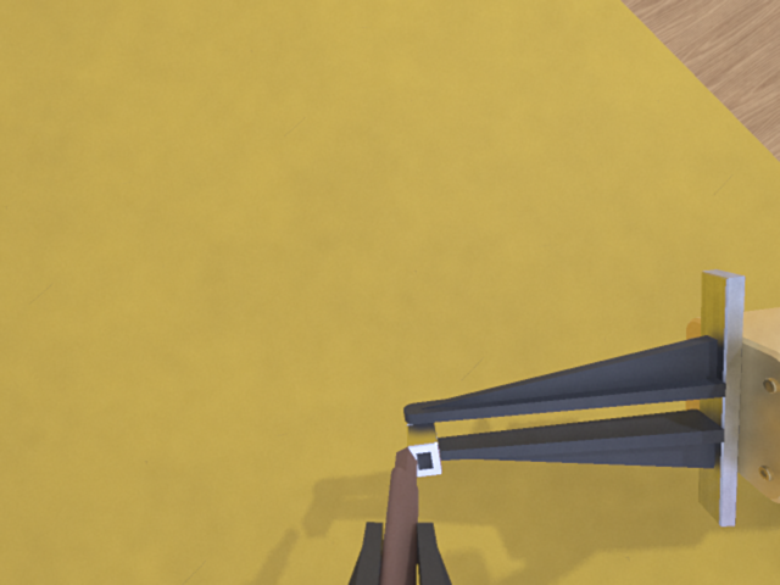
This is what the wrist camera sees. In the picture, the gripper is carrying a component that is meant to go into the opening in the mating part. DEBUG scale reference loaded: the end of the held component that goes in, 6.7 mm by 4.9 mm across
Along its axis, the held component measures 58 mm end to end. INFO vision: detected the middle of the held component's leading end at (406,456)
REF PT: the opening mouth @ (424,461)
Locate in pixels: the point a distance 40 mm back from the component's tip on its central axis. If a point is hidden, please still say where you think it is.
(400,557)
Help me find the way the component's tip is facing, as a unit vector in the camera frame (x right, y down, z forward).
[0.09, -0.23, 0.97]
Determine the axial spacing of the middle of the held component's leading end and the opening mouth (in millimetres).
7.2 mm
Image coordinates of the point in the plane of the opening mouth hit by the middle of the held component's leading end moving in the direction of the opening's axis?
(406,443)
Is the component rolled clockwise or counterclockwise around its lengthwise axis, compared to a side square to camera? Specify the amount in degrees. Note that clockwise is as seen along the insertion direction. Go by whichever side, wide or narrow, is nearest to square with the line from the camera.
counterclockwise, 35 degrees
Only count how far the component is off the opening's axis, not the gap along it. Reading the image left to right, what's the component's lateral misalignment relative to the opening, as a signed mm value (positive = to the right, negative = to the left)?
-6.5 mm
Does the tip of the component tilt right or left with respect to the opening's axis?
right
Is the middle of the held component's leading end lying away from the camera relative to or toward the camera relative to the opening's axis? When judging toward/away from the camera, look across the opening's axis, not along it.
toward
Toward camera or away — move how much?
7.7 mm away from the camera.
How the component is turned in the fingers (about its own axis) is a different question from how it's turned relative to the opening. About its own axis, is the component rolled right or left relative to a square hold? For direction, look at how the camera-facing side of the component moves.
left
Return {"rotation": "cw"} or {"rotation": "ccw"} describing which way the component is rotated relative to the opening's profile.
{"rotation": "ccw"}
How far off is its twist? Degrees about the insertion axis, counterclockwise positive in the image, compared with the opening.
+22
